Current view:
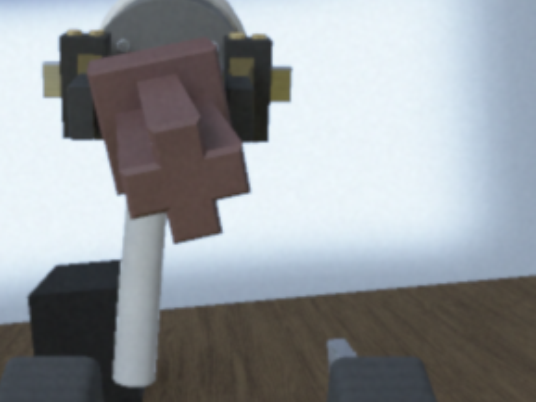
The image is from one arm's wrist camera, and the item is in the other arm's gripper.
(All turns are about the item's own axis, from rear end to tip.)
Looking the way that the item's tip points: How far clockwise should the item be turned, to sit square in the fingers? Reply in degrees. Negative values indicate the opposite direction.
-12.1
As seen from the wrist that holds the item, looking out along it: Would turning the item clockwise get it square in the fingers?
No
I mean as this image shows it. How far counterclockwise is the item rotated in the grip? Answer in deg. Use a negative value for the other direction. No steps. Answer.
12.1
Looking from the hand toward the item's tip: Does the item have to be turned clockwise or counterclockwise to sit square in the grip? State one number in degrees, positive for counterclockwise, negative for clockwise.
12.1
